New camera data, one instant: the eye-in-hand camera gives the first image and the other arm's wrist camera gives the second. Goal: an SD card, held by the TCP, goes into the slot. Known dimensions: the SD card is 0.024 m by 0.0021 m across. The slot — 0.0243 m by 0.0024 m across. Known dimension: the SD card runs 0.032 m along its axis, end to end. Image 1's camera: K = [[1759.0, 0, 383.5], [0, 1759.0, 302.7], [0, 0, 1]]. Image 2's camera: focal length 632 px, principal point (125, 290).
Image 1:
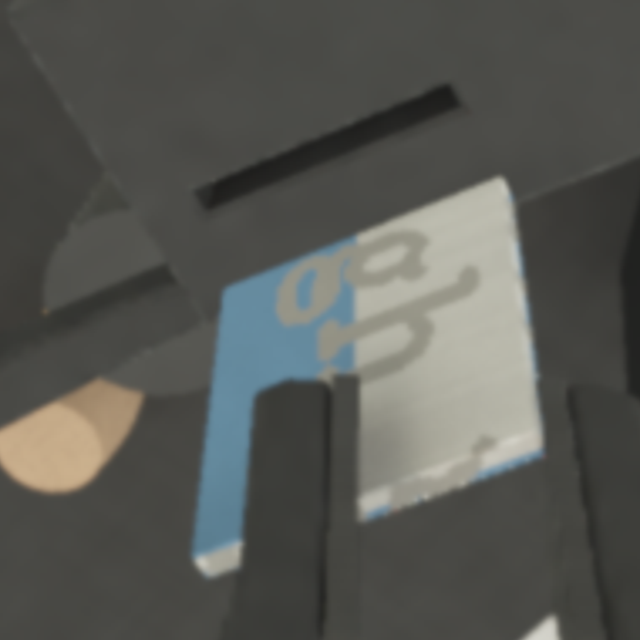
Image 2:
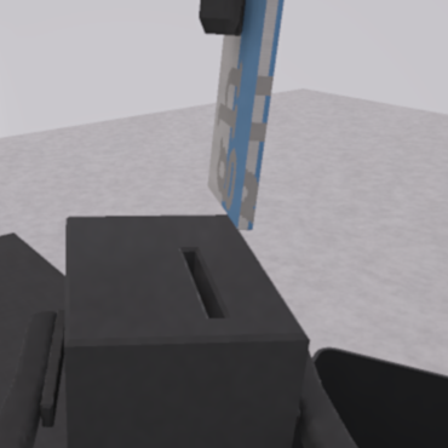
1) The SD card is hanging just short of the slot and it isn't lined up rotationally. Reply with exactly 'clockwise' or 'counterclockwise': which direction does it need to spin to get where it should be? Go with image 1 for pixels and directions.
counterclockwise
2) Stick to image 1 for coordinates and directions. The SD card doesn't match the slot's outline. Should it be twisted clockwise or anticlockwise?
anticlockwise
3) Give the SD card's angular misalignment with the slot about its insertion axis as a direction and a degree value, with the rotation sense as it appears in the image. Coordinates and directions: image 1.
clockwise 1.5 deg
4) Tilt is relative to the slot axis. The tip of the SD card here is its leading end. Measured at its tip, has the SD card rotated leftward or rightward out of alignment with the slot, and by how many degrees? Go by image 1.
Leftward, 4.3°
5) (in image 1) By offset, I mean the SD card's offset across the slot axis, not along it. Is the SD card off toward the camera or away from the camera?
away from the camera
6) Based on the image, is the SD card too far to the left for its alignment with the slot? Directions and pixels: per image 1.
No
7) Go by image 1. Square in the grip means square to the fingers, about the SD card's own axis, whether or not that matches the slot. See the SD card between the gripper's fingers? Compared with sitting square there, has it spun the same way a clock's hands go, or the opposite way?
It has spun the opposite way to a clock's hands, by 26.9°.
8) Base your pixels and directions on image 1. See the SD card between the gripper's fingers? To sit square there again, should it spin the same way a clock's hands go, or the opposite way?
It should spin the same way as a clock's hands, by 26.9°.
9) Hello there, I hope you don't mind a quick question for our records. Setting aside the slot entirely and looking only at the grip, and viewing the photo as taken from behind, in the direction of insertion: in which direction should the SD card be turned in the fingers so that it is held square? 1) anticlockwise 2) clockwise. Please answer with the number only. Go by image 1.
2
